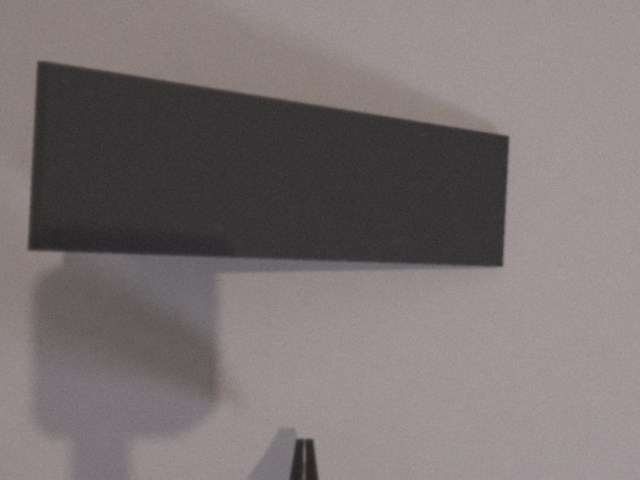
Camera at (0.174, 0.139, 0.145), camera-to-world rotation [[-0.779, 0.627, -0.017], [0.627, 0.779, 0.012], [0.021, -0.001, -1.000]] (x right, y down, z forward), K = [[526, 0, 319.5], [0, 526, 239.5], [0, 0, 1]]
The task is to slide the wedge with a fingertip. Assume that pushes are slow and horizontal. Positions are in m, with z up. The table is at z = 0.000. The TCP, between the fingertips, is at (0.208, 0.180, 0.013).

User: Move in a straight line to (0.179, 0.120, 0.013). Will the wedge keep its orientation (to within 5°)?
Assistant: Yes.
